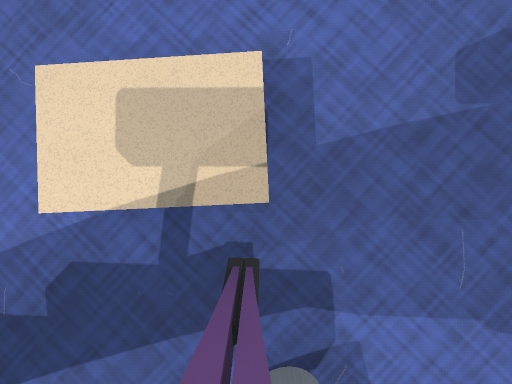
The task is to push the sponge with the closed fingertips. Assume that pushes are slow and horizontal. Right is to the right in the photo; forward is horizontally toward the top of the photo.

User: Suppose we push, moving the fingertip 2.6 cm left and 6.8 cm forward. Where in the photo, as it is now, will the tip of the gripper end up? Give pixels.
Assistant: (192, 129)

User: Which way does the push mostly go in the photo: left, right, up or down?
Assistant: up

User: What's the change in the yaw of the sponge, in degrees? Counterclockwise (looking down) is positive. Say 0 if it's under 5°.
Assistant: 21
